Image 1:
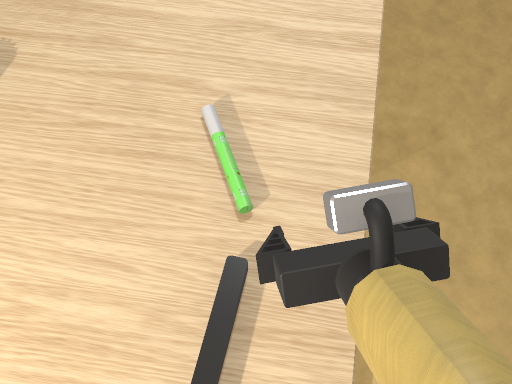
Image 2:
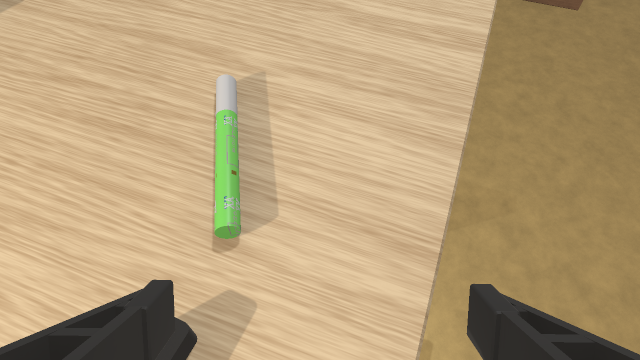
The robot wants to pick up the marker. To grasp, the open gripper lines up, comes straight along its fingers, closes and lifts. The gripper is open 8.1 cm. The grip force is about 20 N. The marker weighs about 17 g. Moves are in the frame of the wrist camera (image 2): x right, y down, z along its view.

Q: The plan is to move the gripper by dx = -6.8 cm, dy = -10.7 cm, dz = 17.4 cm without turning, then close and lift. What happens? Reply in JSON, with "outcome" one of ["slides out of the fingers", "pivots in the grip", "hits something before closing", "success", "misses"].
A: {"outcome": "misses"}

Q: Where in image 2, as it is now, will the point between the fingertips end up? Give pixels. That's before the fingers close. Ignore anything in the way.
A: [222, 76]

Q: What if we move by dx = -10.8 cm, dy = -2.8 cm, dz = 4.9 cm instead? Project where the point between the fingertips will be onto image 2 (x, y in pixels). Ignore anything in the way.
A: [46, 198]
